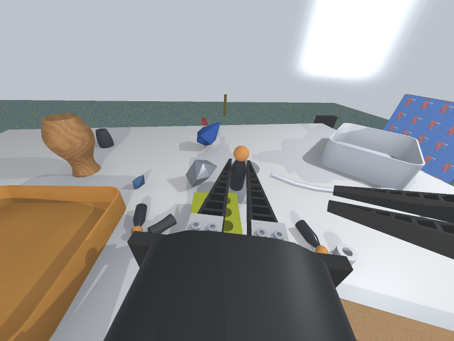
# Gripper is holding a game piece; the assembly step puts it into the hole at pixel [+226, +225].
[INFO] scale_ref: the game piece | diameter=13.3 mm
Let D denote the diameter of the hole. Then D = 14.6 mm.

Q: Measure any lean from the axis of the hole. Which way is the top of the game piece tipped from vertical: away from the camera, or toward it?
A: toward

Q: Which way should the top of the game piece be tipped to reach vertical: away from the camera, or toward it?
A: away

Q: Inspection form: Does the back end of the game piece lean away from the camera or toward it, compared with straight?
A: The back end leans 10° toward the camera.

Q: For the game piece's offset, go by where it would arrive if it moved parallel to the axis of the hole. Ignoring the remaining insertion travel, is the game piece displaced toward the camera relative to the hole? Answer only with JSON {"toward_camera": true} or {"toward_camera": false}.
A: {"toward_camera": false}

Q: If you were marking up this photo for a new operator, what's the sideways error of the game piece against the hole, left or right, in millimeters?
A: Right, 5.3 mm

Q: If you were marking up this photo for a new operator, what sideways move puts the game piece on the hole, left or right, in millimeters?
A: Left, 5.3 mm

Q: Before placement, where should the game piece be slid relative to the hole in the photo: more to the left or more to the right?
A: It should be slid more to the left.
